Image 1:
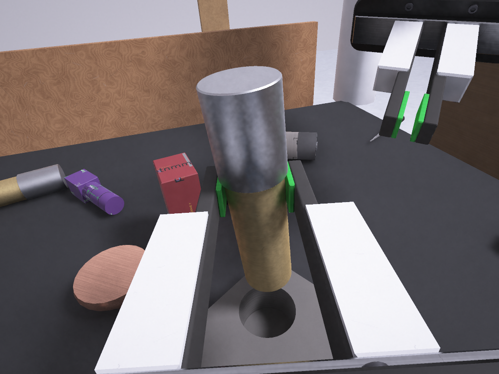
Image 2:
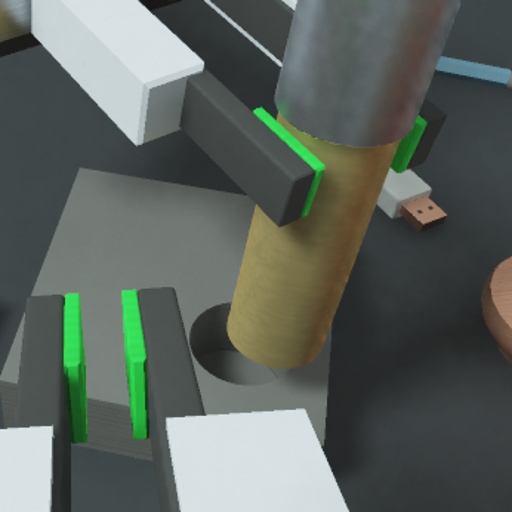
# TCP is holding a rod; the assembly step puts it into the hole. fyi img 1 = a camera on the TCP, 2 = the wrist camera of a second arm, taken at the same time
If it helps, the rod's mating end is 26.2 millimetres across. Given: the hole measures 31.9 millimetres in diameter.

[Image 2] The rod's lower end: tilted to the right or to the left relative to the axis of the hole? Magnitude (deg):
0°
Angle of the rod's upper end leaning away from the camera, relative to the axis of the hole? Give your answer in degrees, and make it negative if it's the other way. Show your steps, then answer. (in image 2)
If it were straight, the rod would be seen about 42° from end-on
It's seen about 47° from end-on
Its upper end leans 47 - 42 = 5° further from the camera, so its lower end points nearer to the camera
=> 5
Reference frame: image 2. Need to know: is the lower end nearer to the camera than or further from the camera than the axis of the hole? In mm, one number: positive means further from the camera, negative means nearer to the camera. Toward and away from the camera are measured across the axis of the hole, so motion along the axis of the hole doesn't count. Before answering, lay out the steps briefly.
Image 2: lower end at x=275, y=332, hole at x=242, y=342
Image 1: lower end at x=268, y=270, hole at x=267, y=309
Let g be the gap along the axis, d the offset away from image 2's camera, and s the offset to the right in image 2
s ≈ 7.9 mm
In image 2 it looks 4.6 mm out along the axis: 0.65 g + 0.76 d - 0.02 s = 4.6
In image 1 it looks 19.6 mm out along the axis: 0.53 g - 0.56 d + 0.64 s = 19.6
Solving: g = 17.9 mm, d = -9.0 mm
=> -9.0
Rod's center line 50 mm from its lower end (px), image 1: x=257, y=203
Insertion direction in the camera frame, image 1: [0.06, 0.83, 0.56]
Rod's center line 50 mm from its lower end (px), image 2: x=322, y=178
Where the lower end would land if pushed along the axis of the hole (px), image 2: x=263, y=372
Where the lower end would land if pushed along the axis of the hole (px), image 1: x=268, y=290
